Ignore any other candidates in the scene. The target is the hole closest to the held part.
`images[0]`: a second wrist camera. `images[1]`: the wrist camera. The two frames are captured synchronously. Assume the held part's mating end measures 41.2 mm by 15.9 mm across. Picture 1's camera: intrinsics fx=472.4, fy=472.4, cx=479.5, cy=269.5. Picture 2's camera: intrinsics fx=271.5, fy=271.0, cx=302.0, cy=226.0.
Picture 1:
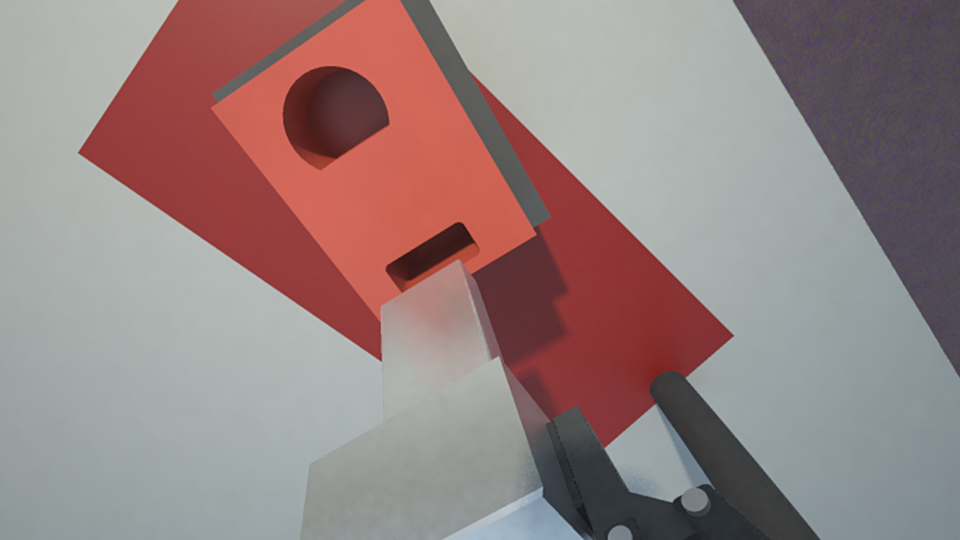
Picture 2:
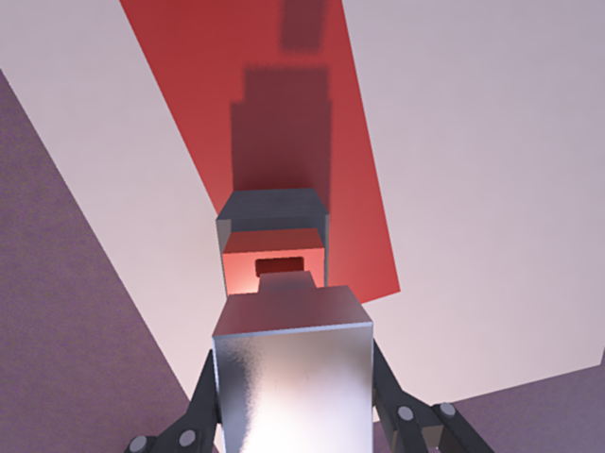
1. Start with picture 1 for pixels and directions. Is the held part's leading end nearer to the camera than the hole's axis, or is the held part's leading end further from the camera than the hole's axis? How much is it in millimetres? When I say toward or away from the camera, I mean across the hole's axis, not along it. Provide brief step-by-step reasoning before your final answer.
Picture 1: tip at (428, 295), hole at (432, 260)
Picture 2: tip at (285, 281), hole at (280, 267)
Let g be the gap along the axis, d the offset away from picture 1's camera, and s the offset to the right in picture 1
s ≈ -1.7 mm
In picture 1 it looks 15.5 mm out along the axis: 0.34 g + 0.94 d + 0.01 s = 15.5
In picture 2 it looks 11.8 mm out along the axis: 0.49 g - 0.73 d - 0.47 s = 11.8
Solving: g = 30.6 mm, d = 5.5 mm
Answer: Further, 5.5 mm
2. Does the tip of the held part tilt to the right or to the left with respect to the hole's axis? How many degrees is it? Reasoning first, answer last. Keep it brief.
Tip at (428, 295)
50 mm back along its center line: (443, 374)
If it were straight, that would be at (428, 354)
The difference has a component of 15.3 px to the right
At about 2.89 px/mm, that's 15.3 / 2.89 = 5.3 mm
Its back end leans asin(5.3 / 50) = 6° that way, so its tip points to the left
Answer: Left, 6°
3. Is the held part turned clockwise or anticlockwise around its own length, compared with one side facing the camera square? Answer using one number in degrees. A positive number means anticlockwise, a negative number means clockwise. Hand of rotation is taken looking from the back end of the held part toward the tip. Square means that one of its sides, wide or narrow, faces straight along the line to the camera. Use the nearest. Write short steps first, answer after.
Across its tip, its midline runs from (390, 318) to (468, 271)
Square to the camera, that would run from (382, 303) to (474, 286)
So it's rolled about 25° anticlockwise
Answer: 25
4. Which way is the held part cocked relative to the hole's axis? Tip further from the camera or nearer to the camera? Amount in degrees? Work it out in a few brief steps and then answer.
If it were straight, the held part would be seen about 24° from end-on
It's seen about 35° from end-on
Its back end leans 35 - 24 = 11° further from the camera, so its tip points nearer to the camera
Answer: Nearer, 11°
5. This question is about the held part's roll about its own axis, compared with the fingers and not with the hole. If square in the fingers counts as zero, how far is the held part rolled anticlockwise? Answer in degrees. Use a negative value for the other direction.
0
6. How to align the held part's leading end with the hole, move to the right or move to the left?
Right
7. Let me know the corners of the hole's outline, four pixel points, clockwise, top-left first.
(382, 267), (460, 219), (482, 252), (406, 298)
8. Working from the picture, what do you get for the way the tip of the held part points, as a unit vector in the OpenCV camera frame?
[-0.19, -0.51, 0.84]
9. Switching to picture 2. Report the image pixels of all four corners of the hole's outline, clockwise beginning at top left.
(254, 259), (304, 256), (304, 275), (256, 278)
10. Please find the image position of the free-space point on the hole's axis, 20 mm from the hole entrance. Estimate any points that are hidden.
(280, 278)
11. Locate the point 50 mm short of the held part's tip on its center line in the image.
(288, 309)
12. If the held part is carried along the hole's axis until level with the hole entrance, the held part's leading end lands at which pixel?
(284, 263)
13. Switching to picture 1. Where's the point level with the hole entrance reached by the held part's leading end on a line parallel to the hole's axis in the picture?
(429, 270)
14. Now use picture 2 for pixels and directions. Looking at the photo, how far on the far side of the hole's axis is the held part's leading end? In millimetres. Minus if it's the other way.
-3.7
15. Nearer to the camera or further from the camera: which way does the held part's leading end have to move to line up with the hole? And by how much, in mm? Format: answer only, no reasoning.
Further, 3.7 mm
